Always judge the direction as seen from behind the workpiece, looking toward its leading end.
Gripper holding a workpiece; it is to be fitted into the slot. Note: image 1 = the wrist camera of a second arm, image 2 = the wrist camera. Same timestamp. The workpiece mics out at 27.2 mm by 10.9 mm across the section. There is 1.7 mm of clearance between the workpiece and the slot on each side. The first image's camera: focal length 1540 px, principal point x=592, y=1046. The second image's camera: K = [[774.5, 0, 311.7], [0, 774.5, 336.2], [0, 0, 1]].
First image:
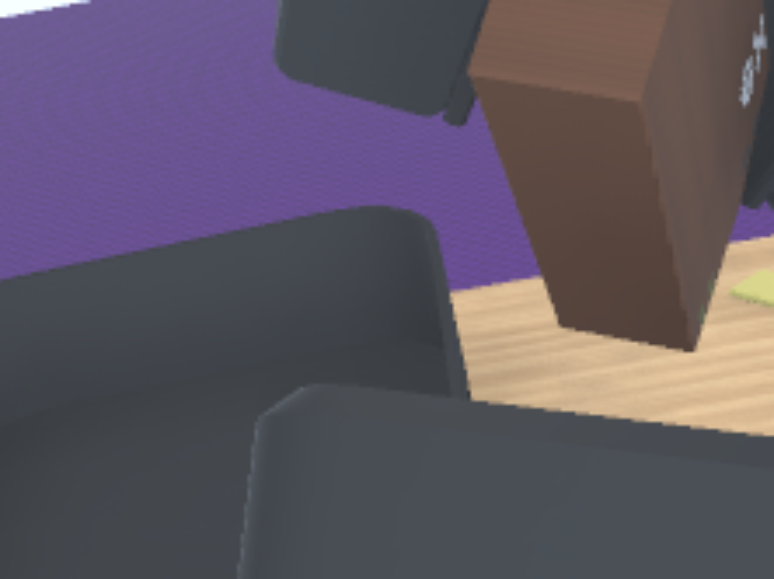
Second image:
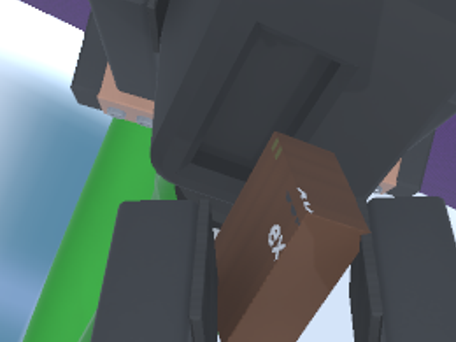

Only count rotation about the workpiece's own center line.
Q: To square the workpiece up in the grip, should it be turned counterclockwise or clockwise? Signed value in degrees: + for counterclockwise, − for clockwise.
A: 29.1
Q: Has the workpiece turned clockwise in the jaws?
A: yes
